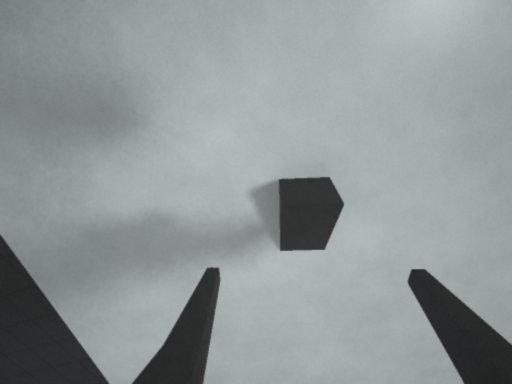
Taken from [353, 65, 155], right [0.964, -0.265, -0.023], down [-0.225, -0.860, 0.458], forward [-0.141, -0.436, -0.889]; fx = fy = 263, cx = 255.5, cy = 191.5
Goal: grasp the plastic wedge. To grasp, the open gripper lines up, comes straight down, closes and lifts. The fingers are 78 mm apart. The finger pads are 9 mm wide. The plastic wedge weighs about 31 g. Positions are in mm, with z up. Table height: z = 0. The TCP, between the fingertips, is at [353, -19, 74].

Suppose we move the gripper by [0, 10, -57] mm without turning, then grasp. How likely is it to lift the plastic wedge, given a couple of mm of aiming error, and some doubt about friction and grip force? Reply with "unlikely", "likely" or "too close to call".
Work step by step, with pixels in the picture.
Open fingertips: [228, 191] and [361, 191]
Their height above the table: 17 mm
Way in: clear.
The fingers overlap it by 17 mm from their tips.
Width at the pads: 32 mm
Once gripped, the pads press on it head-on.
Weight: about 31 g
Center of mass: [305, 214], 19 mm horizontally from the middle of where it's gripped
The pads can hold that.
Answer: likely

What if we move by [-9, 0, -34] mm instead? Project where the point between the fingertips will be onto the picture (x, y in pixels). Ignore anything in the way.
[285, 231]

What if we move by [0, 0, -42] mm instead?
[300, 218]
